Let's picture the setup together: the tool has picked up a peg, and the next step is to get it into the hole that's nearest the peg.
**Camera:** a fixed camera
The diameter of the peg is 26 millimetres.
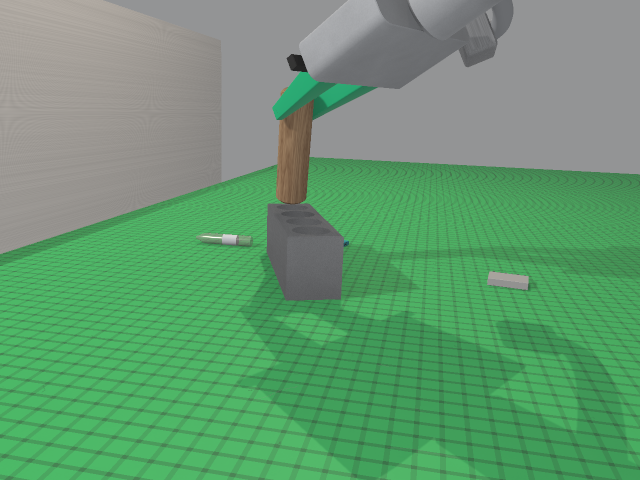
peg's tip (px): (291, 198)
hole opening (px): (297, 214)
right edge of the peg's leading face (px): (303, 199)
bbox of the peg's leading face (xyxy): [278, 193, 303, 204]
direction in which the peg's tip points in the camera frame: [-0.08, 0.86, 0.51]
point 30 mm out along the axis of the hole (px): (298, 179)
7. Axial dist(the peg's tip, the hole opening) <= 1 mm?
no
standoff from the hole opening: 13.2 mm
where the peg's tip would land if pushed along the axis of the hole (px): (290, 213)
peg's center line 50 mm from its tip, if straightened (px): (292, 139)
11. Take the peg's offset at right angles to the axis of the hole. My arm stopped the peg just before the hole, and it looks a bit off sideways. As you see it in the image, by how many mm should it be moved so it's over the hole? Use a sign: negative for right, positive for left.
-6.2 mm
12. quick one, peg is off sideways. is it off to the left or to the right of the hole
to the left
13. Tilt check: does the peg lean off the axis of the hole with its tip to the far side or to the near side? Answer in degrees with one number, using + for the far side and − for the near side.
+17
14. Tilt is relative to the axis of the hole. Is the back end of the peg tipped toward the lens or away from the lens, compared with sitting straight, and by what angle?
Toward the lens, 17°
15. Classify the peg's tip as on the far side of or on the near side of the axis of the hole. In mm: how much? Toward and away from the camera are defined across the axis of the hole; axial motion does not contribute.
Unclear from this view: somewhere between 10.0 mm to the near side and 10.0 mm to the far side. A closer look or another angle would help.
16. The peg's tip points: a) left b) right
a
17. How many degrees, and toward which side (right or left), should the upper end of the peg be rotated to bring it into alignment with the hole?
2° to the left
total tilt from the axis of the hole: 17 deg
